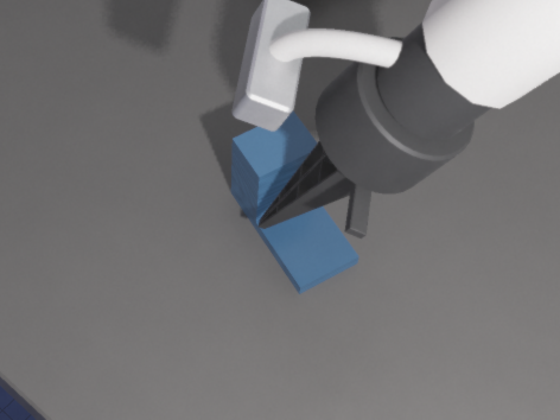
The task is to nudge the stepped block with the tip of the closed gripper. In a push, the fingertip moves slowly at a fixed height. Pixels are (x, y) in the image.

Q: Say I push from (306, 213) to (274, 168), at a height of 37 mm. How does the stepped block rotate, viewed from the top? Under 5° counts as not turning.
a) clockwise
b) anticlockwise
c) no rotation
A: c
